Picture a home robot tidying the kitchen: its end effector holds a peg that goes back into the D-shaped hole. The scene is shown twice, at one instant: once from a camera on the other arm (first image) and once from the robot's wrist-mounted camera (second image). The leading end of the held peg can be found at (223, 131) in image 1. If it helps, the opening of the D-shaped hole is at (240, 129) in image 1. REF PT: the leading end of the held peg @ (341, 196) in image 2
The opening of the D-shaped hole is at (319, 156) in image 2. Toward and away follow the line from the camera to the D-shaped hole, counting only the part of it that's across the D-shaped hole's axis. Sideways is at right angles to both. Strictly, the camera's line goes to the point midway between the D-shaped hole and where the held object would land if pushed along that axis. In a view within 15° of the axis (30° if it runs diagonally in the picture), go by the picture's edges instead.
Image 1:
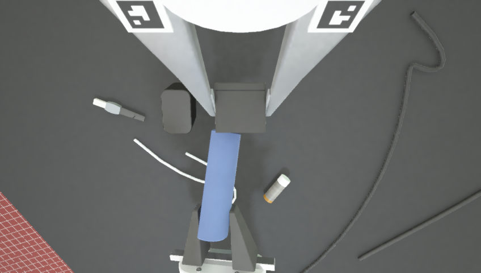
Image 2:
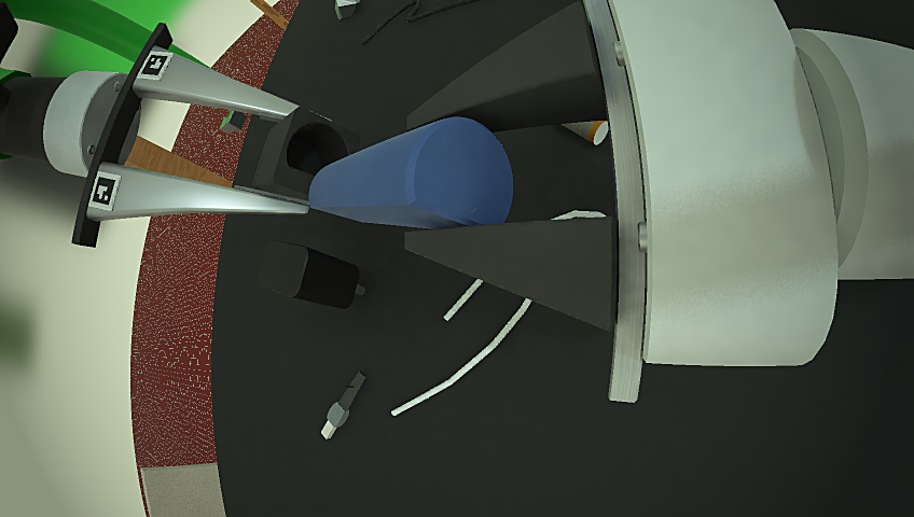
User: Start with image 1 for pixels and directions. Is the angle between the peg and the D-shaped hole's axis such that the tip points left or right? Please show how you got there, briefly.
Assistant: Tip at (223, 131)
50 mm back along its center line: (215, 190)
If it were straight, that would be at (224, 187)
The difference has a component of 7.9 px left
At about 1.16 px/mm, that's 7.9 / 1.16 = 6.8 mm
Its back end leans asin(6.8 / 50) = 8° that way, so its tip points right
Final answer: Right
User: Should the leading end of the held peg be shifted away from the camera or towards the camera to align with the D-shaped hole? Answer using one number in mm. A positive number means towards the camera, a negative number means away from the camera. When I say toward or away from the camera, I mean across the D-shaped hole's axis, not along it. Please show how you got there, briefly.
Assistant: Image 1: tip at (223, 131), D-shaped hole at (240, 129)
Image 2: tip at (341, 196), D-shaped hole at (319, 156)
Let g be the gap along the axis, d the offset away from image 1's camera, and s the offset to the right in image 1
s ≈ -13.9 mm
In image 1 it looks 1.5 mm out along the axis: 0.99 g - 0.13 d - 0.01 s = 1.5
In image 2 it looks 19.8 mm across the axis (down is positive): 0.7 d - 0.71 s = 19.8
Solving: g = 3.2 mm, d = 14.2 mm
Final answer: +14.2
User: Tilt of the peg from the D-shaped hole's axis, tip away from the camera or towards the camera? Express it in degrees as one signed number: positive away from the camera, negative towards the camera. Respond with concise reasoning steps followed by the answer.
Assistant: Tip at (223, 131)
50 mm back along its center line: (215, 190)
If it were straight, that would be at (224, 187)
The difference has a component of 4.2 px towards the camera
At about 0.46 px/mm, that's 4.2 / 0.46 = 9.1 mm
Its back end leans asin(9.1 / 50) = 10° that way, so its tip points away from the camera
Final answer: +10
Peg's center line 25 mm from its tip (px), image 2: (361, 193)
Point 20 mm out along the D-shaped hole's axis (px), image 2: (343, 146)
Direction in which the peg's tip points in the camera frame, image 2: [-0.59, -0.14, 0.80]
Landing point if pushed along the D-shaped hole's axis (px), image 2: (337, 197)
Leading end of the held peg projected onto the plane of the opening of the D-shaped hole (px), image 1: (223, 127)
